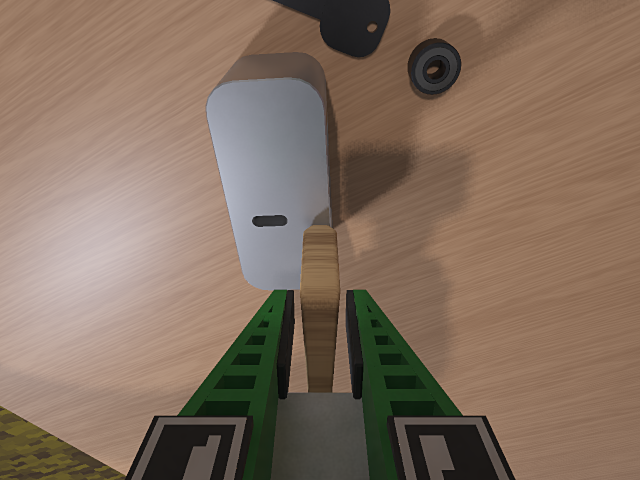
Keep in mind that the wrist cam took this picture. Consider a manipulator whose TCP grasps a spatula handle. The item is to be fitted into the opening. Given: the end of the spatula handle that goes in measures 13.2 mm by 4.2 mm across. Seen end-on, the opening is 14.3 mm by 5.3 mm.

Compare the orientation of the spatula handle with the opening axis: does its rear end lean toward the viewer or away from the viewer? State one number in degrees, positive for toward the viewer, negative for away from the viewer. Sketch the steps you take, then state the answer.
If it were straight, the spatula handle would be seen about 35° from end-on
It's seen about 34° from end-on
Its rear end leans 35 - 34 = 1° toward the viewer, so its leading end points away from the viewer
Answer: 1

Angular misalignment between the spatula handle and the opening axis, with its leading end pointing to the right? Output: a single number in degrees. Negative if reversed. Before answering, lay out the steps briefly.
Leading end at (320, 227)
50 mm back along its center line: (320, 320)
If it were straight, that would be at (317, 322)
The difference has a component of 1.9 px to the right
At about 3.33 px/mm, that's 1.9 / 3.33 = 0.6 mm
Its rear end leans asin(0.6 / 50) = 1° that way, so its leading end points to the left
Answer: -1
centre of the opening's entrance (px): (269, 221)
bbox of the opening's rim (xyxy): [251, 215, 287, 226]
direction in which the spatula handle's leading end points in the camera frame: [0.00, -0.58, 0.82]

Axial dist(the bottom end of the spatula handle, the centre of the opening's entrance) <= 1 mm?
yes
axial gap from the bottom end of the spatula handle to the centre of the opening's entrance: 0.2 mm
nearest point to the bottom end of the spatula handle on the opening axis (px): (269, 221)
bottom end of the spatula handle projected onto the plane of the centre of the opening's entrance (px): (320, 227)
